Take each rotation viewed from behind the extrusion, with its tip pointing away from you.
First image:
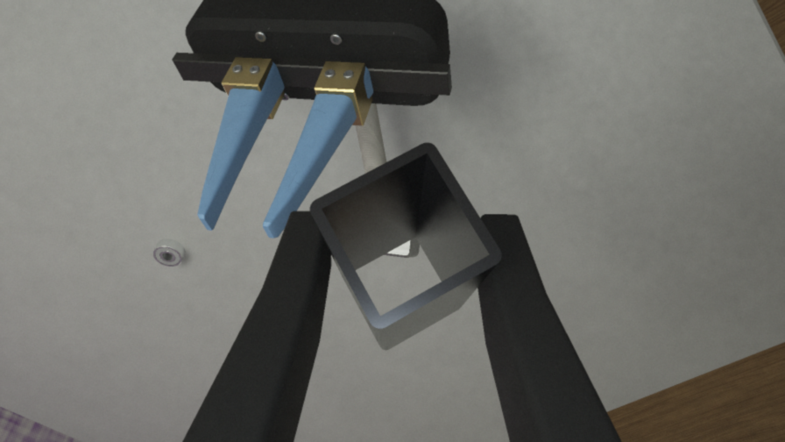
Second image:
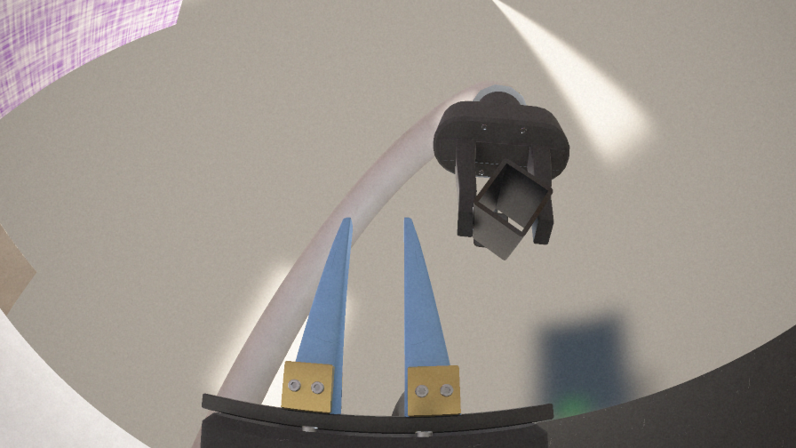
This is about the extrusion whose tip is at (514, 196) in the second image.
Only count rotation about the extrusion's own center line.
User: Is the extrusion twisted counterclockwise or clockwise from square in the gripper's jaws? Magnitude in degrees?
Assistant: counterclockwise, 30 degrees
